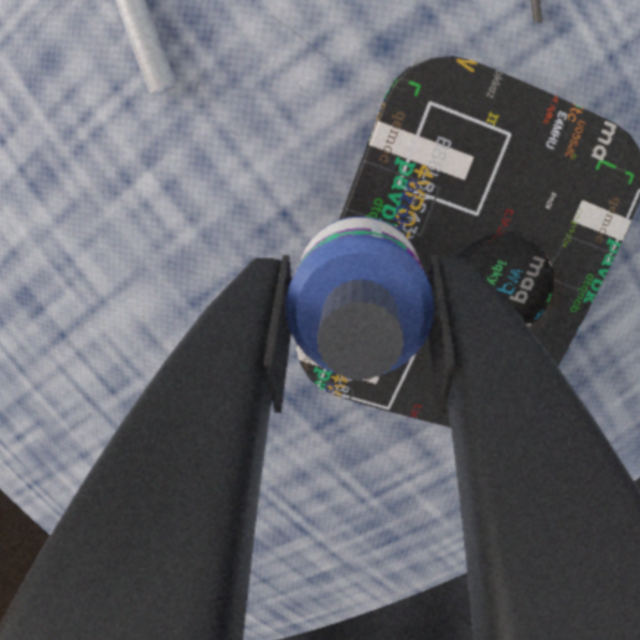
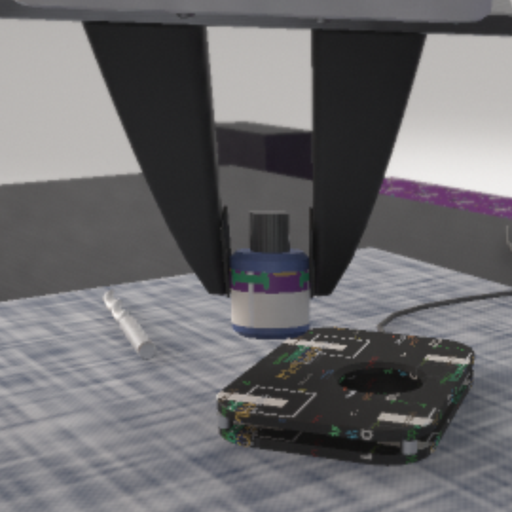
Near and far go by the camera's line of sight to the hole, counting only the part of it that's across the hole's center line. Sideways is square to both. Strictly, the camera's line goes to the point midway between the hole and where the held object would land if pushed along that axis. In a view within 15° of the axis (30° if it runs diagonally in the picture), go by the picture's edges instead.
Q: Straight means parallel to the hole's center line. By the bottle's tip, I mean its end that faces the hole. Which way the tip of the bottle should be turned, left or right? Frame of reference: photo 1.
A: It should be turned to the right.
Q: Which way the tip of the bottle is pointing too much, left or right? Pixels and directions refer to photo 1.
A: It points too much to the left.
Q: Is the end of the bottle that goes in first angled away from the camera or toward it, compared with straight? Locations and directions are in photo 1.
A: away
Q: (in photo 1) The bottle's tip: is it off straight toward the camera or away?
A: Away, by 6°.
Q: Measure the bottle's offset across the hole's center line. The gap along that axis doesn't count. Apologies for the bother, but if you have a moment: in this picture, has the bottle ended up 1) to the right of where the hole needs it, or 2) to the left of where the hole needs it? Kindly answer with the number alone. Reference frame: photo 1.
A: 2
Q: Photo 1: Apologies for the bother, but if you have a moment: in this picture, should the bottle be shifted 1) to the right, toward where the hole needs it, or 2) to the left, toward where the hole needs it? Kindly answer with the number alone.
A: 1
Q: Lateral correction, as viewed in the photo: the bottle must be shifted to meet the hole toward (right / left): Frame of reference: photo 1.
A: Right
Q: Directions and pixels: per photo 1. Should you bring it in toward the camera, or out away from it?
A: Out away from it
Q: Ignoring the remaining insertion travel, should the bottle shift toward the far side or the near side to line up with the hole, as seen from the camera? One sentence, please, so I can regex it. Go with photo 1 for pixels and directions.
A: It should shift toward the far side.
